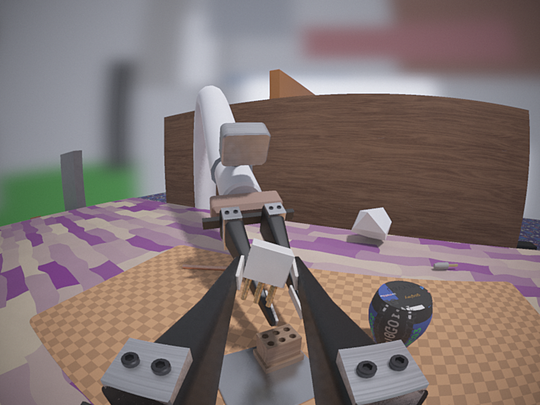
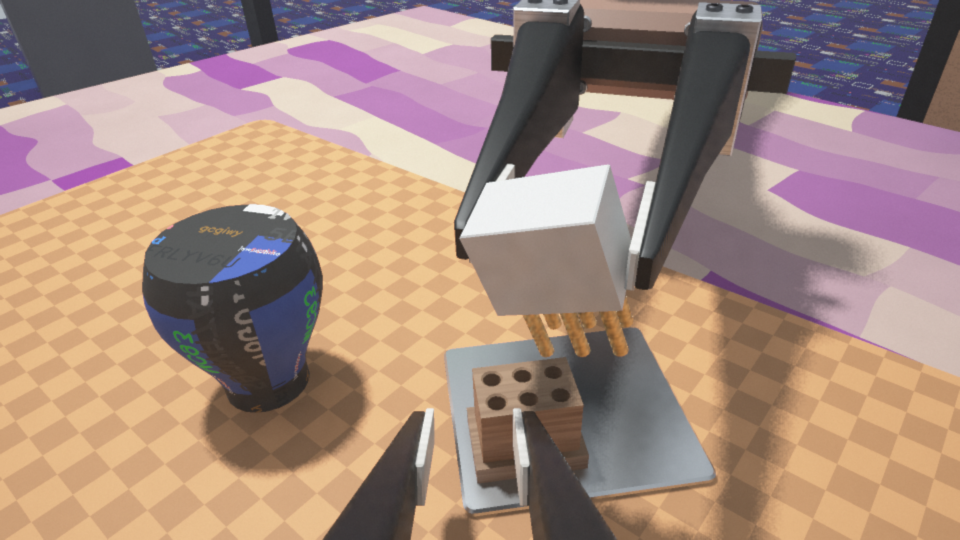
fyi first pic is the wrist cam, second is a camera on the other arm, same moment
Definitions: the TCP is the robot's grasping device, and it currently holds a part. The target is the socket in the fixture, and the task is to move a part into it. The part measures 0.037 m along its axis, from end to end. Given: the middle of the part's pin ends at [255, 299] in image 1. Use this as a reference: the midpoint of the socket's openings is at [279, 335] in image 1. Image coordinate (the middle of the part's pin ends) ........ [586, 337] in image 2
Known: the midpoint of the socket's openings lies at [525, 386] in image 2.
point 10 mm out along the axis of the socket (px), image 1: [279, 324]
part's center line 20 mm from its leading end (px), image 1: [265, 271]
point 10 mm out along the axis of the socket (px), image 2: [526, 356]
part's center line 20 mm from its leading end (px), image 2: [560, 268]
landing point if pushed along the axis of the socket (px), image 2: [579, 417]
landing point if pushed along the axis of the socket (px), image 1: [256, 329]
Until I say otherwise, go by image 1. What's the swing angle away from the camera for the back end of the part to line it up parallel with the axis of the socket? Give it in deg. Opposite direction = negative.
-9
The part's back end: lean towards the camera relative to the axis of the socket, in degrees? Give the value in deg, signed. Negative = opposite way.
-9
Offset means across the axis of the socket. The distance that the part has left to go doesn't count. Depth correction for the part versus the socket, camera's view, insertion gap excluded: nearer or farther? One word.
nearer
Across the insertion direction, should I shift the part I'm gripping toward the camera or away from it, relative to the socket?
I should shift it toward the camera.
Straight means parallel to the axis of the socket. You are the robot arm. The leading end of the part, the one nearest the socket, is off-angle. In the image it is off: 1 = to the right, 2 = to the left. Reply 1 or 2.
2
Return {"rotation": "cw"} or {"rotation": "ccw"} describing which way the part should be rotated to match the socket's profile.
{"rotation": "ccw"}
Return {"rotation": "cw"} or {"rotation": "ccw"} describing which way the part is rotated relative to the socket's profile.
{"rotation": "cw"}
